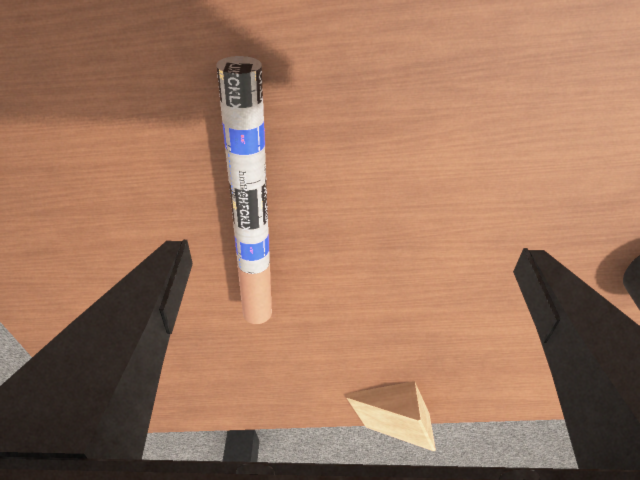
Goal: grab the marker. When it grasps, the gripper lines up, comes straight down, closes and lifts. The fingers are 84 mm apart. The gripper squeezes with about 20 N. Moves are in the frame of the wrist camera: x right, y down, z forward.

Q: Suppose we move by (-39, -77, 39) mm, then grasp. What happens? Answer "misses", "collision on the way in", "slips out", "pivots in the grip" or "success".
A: misses
